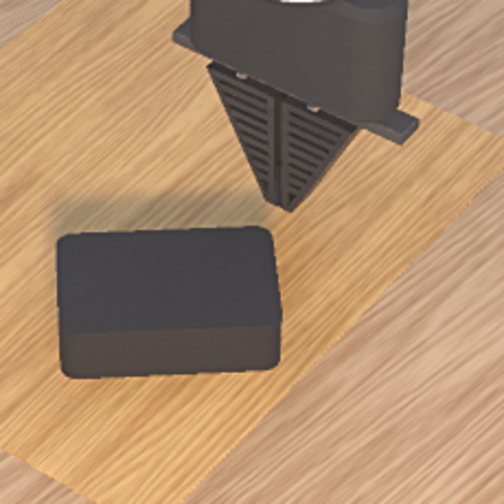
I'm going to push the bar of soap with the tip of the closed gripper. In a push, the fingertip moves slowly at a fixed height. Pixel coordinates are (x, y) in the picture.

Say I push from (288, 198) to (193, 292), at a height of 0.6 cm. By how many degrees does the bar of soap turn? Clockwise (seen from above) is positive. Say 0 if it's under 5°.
15
